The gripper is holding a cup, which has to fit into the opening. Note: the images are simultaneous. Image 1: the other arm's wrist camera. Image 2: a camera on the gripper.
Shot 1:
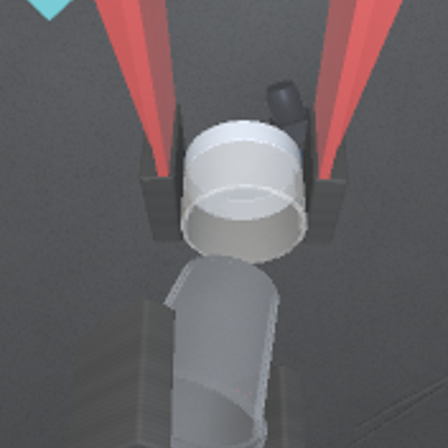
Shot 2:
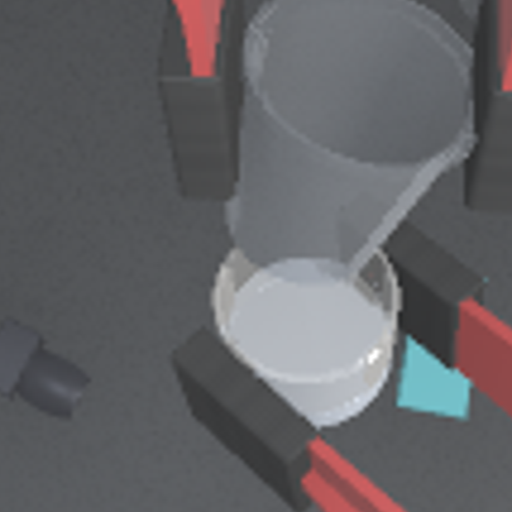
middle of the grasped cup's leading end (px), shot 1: (229, 290)
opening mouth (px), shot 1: (244, 228)
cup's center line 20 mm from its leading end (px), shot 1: (207, 355)
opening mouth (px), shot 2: (306, 295)
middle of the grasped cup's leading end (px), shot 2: (302, 220)
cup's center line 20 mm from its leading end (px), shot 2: (335, 146)
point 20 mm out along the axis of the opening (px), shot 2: (304, 241)
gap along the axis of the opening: 16.2 mm
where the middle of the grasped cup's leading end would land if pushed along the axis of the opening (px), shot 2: (303, 265)
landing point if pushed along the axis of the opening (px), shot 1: (228, 239)

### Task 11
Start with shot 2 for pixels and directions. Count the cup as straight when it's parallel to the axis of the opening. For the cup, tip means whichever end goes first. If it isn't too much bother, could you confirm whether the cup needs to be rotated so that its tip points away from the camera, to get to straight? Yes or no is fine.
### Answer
Yes

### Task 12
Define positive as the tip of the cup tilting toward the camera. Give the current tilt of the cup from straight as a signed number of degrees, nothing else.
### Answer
6

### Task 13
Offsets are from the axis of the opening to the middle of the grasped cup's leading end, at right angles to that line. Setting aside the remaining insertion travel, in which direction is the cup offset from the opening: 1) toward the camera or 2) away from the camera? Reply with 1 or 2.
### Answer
2

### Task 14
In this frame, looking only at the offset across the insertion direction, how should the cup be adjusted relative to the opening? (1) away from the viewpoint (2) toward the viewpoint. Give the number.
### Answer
2

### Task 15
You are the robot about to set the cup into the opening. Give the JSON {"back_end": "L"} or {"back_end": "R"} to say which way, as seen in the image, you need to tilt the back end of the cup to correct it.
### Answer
{"back_end": "L"}

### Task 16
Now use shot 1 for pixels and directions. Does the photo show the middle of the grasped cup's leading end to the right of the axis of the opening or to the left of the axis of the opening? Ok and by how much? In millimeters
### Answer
4.0 mm left

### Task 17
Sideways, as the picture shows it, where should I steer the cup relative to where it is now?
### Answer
Further right
